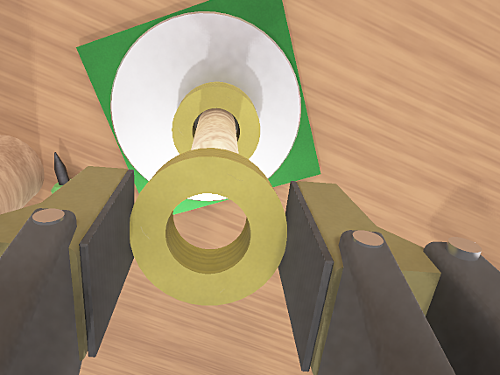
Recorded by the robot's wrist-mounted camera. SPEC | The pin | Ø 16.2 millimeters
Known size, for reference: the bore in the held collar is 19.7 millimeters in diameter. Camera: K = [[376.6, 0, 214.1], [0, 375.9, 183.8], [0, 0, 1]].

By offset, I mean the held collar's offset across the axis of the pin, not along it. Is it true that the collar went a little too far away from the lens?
Yes
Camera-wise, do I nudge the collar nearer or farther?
nearer
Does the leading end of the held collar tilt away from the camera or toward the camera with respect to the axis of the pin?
Away
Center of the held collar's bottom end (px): [209, 215]
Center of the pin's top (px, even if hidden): [213, 167]
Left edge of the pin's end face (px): [194, 166]
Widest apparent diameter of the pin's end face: 39 px
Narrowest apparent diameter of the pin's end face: 37 px
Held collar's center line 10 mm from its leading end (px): [208, 227]
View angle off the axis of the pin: 20 degrees
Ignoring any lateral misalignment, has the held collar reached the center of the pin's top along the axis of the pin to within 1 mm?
No
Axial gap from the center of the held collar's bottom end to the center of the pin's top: 19.3 mm
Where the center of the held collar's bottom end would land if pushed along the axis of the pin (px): [211, 186]
